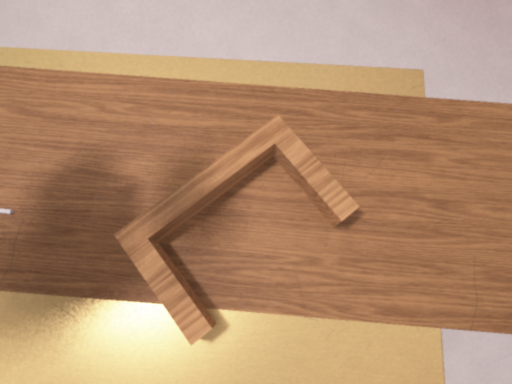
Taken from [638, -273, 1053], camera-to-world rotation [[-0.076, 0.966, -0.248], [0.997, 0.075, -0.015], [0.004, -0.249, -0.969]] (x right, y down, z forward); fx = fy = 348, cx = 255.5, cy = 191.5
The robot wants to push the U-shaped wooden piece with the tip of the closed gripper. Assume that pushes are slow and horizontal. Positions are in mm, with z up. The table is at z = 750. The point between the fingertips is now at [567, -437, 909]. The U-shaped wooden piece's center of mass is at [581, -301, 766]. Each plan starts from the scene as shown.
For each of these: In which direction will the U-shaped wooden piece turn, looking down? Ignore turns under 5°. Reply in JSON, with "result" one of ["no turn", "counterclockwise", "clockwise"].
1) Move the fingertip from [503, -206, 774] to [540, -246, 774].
{"result": "no turn"}
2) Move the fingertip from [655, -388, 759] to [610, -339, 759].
{"result": "no turn"}
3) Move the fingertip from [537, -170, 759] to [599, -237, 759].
{"result": "clockwise"}
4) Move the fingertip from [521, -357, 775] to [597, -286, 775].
{"result": "no turn"}
